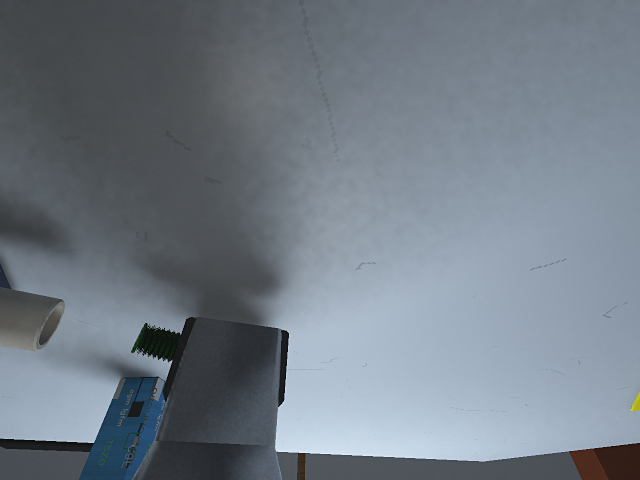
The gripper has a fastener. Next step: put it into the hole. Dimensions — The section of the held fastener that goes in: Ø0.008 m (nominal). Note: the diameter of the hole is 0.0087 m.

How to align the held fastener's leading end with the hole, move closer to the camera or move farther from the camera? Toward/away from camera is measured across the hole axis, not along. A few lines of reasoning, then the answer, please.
Leading end at (138, 337), hole at (51, 324)
Gap along the axis ≈ 17.3 mm
Pushed straight in, it lands at (57, 323)
Its miss has a component of 4.4 px farther from the camera
Scale that way ≈ 1.36 px/mm
Offset = 4.4 / 1.36 = 3.2 mm
Final answer: Closer
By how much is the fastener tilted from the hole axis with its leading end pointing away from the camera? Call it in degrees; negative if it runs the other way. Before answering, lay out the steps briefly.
If it were straight, the fastener would be seen about 86° from end-on
It's seen about 92° from end-on
Its rear end leans 92 - 86 = 6° farther from the camera, so its leading end points closer to the camera
Final answer: -6
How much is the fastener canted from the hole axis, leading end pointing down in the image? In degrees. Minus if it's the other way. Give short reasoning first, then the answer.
Leading end at (138, 337)
10 mm back along its center line: (177, 347)
If it were straight, that would be at (179, 344)
The difference has a component of 3.7 px down in the image
At about 4.09 px/mm, that's 3.7 / 4.09 = 0.9 mm
Its rear end leans asin(0.9 / 10) = 5° that way, so its leading end points up in the image
Final answer: -5
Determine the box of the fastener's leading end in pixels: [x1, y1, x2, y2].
[130, 322, 145, 352]
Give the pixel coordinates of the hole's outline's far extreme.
(57, 325)
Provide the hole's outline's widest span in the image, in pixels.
44 px
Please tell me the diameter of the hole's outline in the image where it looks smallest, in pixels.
12 px
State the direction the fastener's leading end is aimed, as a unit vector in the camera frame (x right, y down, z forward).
[-0.81, -0.42, -0.41]
